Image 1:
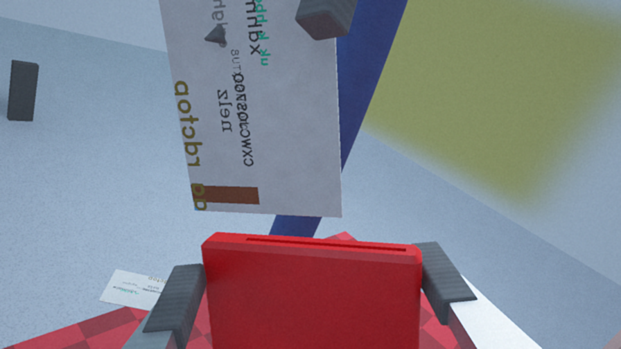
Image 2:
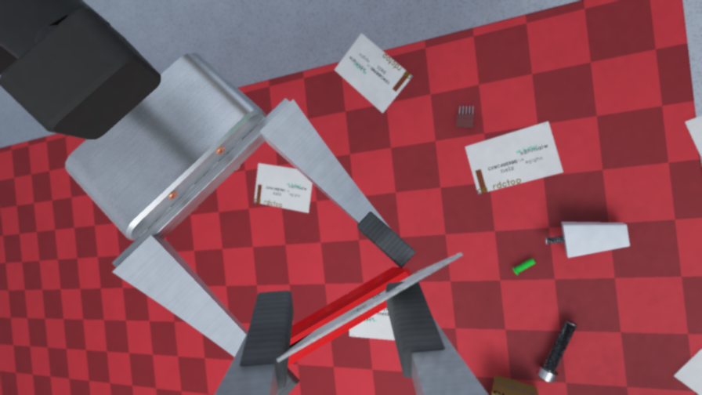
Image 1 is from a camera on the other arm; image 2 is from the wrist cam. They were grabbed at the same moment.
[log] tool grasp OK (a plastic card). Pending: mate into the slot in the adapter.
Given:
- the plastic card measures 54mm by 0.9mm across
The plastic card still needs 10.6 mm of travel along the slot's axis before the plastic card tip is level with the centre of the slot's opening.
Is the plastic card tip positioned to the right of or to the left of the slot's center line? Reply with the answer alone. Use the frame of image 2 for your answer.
right
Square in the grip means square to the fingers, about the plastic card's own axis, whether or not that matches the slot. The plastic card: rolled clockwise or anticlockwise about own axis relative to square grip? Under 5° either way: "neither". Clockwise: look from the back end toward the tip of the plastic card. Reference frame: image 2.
anticlockwise
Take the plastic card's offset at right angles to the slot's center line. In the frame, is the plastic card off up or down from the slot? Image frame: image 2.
up
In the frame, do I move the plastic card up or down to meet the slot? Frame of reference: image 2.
down
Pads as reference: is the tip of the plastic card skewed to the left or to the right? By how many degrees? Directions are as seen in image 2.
right, 3°
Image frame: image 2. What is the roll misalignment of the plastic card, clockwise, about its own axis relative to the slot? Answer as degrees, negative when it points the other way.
1
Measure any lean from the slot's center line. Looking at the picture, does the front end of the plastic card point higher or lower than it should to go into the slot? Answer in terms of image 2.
lower
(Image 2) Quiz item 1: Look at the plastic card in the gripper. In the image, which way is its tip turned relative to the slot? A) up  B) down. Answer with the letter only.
B
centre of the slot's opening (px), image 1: (321, 244)
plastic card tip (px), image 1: (264, 213)
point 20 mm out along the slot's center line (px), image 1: (320, 187)
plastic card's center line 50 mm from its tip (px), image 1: (248, 62)
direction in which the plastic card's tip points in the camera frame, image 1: [0.06, 0.95, 0.30]
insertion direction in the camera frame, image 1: [0.04, 0.97, 0.23]
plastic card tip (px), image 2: (367, 301)
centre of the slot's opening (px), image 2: (333, 323)
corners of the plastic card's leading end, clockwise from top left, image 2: (317, 328), (415, 272), (416, 274), (318, 330)
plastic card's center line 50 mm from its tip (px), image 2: (369, 303)
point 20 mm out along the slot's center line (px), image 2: (331, 329)
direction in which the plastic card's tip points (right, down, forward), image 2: [0.03, 0.23, 0.97]
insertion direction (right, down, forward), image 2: [-0.01, 0.16, 0.99]
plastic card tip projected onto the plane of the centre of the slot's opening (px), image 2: (366, 299)
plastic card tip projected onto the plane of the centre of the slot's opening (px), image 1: (266, 242)
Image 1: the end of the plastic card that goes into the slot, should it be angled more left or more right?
left
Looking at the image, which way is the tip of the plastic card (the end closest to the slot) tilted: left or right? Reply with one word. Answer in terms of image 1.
right
